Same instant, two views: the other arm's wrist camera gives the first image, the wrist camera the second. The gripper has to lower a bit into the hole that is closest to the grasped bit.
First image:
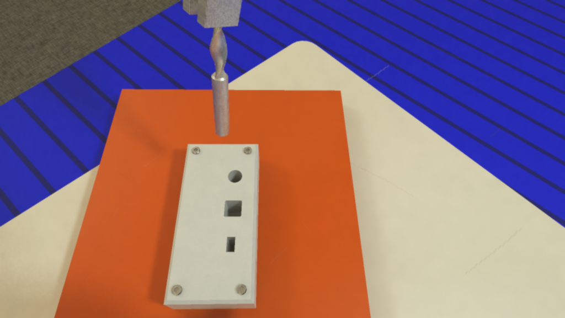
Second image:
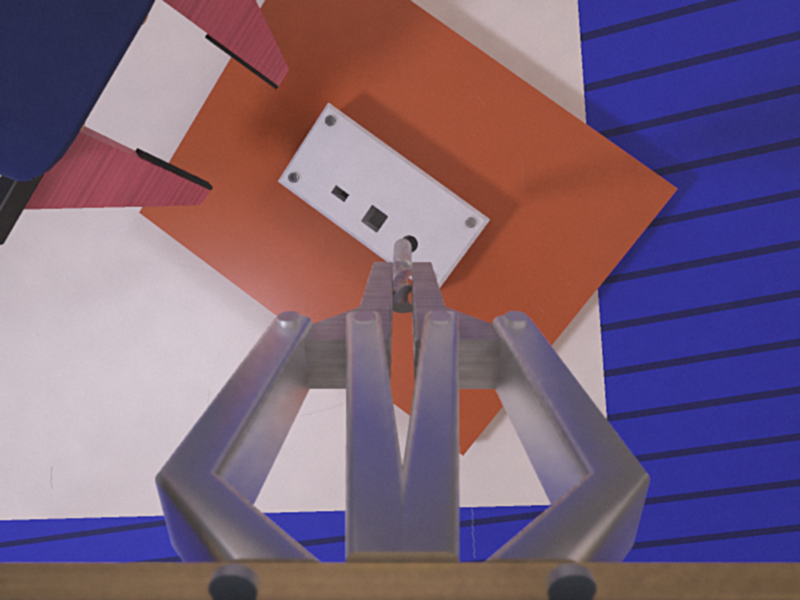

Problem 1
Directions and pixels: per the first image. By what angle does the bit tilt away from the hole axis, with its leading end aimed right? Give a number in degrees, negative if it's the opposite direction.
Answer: -7

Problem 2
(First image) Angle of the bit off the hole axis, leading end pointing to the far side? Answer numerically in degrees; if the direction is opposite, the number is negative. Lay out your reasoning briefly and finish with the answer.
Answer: Leading end at (222, 132)
30 mm back along its center line: (219, 71)
If it were straight, that would be at (211, 84)
The difference has a component of 12.8 px to the far side
At about 2.06 px/mm, that's 12.8 / 2.06 = 6.2 mm
Its rear end leans asin(6.2 / 30) = 12° that way, so its leading end points to the near side
=> -12

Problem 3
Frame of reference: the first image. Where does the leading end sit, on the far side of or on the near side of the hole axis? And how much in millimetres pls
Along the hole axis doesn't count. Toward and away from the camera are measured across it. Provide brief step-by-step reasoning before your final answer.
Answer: Leading end at (222, 132), hole at (235, 176)
Gap along the axis ≈ 36.9 mm
Pushed straight in, it lands at (231, 172)
Its miss has a component of 4.1 px to the far side
Scale that way ≈ 1.68 px/mm
Offset = 4.1 / 1.68 = 2.4 mm
=> far side, 2.4 mm

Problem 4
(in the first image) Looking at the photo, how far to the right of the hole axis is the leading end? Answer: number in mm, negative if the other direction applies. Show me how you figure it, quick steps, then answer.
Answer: Leading end at (222, 132), hole at (235, 176)
Gap along the axis ≈ 36.9 mm
Pushed straight in, it lands at (231, 172)
Its miss has a component of 2.6 px left
Scale that way ≈ 1.94 px/mm
Offset = 2.6 / 1.94 = 1.3 mm
=> -1.3

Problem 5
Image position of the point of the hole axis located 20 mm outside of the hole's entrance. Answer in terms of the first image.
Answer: (230, 156)

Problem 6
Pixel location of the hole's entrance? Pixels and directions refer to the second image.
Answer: (409, 244)

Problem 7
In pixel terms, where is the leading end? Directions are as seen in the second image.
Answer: (402, 246)

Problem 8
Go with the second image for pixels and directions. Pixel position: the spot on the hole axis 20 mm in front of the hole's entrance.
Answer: (401, 245)

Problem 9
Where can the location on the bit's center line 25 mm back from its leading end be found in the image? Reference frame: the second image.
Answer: (402, 265)

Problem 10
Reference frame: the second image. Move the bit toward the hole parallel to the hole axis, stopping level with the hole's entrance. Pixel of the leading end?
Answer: (415, 243)

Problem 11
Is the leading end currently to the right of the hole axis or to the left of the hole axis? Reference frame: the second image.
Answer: right
